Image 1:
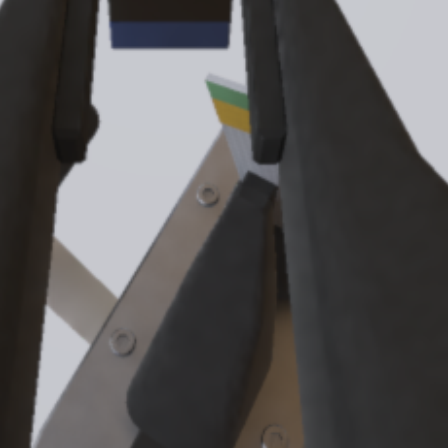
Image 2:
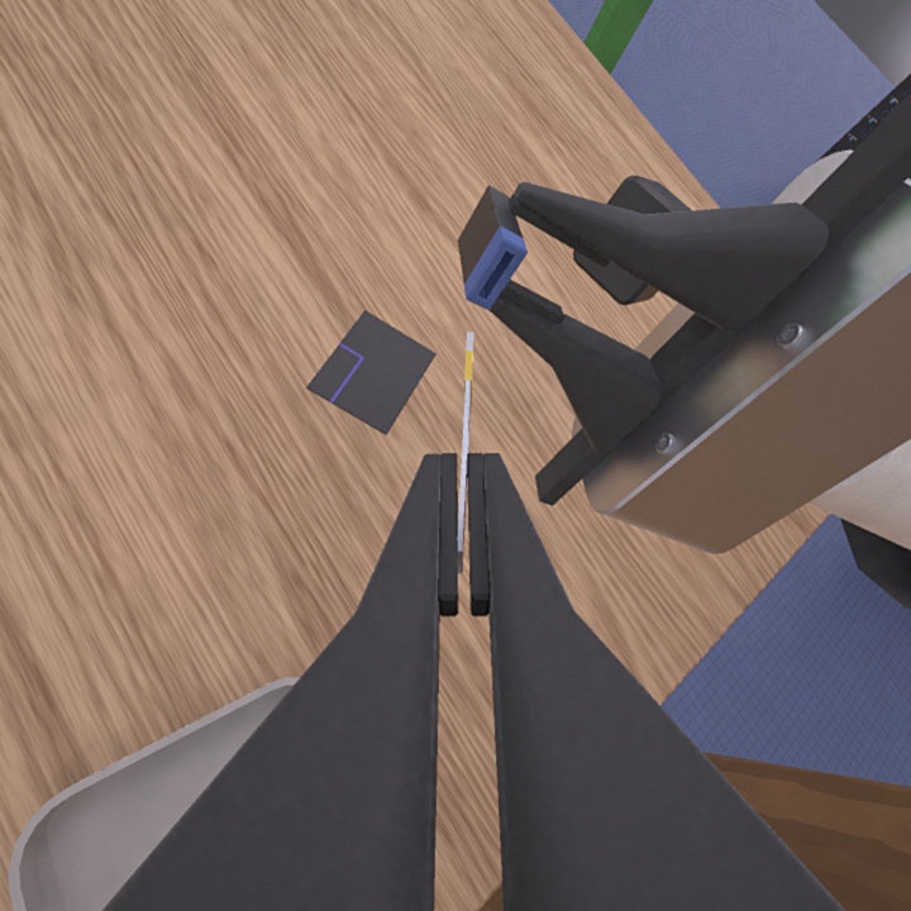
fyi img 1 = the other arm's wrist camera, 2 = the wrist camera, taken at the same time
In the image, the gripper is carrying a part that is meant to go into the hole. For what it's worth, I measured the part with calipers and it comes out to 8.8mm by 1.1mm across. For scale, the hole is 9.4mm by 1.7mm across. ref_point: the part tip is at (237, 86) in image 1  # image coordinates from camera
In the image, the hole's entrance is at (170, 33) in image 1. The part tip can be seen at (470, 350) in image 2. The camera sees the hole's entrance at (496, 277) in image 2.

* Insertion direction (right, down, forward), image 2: [-0.06, -0.73, 0.68]
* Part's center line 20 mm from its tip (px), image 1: (262, 167)
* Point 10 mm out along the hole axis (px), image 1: (169, 85)
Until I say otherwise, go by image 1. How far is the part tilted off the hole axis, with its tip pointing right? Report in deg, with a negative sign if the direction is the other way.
-13
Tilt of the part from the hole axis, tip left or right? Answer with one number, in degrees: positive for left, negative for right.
13
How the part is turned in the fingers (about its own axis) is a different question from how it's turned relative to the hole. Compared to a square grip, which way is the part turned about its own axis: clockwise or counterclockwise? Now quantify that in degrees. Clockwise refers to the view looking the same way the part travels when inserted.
0°
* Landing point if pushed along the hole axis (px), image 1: (244, 22)
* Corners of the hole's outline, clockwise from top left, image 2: (506, 252), (514, 256), (486, 300), (478, 296)
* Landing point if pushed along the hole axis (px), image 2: (464, 310)
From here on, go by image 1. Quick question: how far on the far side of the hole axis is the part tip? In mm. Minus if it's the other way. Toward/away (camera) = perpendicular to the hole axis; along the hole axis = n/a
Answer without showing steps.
2.2
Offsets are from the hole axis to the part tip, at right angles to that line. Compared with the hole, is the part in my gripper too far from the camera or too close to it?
It's too far from the camera.
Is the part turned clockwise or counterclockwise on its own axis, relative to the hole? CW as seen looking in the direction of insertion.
Counterclockwise
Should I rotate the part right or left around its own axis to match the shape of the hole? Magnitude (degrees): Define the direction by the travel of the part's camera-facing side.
30° right
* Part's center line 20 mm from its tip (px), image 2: (465, 451)
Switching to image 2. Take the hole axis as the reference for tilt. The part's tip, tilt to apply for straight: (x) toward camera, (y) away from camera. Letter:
y
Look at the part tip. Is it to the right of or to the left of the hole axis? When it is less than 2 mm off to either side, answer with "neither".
Left
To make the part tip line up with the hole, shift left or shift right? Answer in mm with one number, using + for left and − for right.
-6.6
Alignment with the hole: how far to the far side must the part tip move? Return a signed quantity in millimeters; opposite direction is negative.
-5.4
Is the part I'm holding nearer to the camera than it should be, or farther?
It's farther than it should be.
